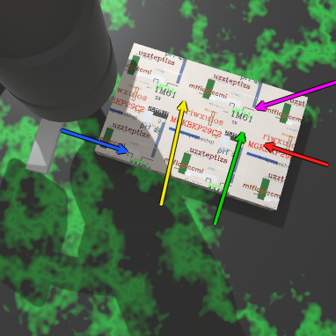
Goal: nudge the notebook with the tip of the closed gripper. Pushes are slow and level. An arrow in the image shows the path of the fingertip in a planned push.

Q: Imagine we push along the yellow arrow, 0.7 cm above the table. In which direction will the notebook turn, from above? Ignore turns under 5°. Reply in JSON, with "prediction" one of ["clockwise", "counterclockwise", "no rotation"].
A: {"prediction": "clockwise"}
